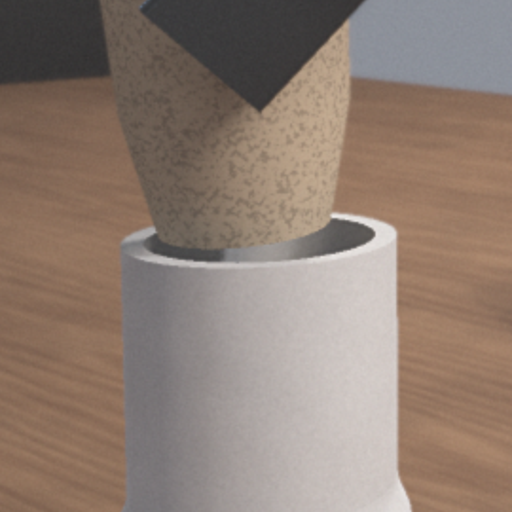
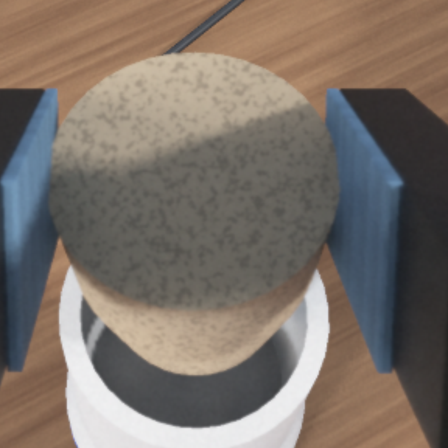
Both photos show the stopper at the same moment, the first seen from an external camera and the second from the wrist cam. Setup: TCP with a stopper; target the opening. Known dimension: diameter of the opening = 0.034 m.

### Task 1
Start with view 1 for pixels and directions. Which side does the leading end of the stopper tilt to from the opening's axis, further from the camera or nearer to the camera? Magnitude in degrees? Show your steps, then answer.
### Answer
If it were straight, the stopper would be seen about 78° from end-on
It's seen about 76° from end-on
Its top leans 78 - 76 = 2° nearer to the camera, so its leading end points further from the camera
Final answer: 2° further
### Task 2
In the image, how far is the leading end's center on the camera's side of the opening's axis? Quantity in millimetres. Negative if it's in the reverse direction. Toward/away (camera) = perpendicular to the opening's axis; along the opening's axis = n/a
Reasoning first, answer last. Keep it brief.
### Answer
View 1: leading end at (245, 225), opening at (261, 237)
View 2: leading end at (194, 292), opening at (193, 312)
Let g be the gap along the axis, d the offset away from view 1's camera, and s the offset to the right in view 1
s ≈ -2.4 mm
In view 1 it looks 1.9 mm out along the axis: 0.98 g + 0.21 d = 1.9
In view 2 it looks -0.2 mm across the axis (right is positive): 1.0 d = -0.2
Solving: g = 2.0 mm, d = -0.2 mm
Final answer: +0.2
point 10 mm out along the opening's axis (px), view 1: (261, 172)
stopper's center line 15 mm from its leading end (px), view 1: (237, 128)
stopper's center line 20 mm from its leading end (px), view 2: (193, 234)
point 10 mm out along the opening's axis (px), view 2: (196, 289)
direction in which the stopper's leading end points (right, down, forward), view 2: [0.04, 0.55, 0.83]
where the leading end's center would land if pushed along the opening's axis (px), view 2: (194, 296)
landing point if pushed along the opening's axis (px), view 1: (245, 238)
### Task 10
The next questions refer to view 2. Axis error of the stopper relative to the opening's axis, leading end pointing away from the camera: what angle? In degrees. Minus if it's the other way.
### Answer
-3
